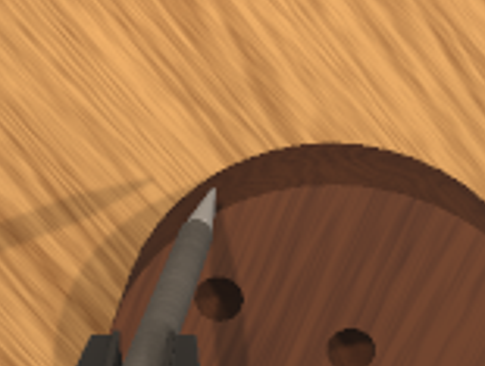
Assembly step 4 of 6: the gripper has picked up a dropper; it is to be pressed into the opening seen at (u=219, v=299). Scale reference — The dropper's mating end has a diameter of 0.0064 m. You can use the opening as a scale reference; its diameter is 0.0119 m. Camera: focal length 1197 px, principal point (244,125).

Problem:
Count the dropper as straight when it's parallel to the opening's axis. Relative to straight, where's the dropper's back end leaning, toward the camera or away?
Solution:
It's leaning toward the camera.
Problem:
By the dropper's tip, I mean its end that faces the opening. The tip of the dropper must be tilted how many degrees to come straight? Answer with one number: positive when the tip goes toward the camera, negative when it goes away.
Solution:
+2°
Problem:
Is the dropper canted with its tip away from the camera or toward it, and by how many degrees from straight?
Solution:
Tip away from the camera, 2°
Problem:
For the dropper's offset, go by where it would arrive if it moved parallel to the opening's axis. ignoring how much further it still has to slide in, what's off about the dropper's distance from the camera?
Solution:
it's too close
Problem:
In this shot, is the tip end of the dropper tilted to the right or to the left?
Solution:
It's tilted to the right.
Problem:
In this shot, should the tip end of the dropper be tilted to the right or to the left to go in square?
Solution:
It should be tilted to the left.
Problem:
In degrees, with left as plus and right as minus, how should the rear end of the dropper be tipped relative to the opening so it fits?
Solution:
-3°
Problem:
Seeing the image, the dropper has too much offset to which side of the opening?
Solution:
The left
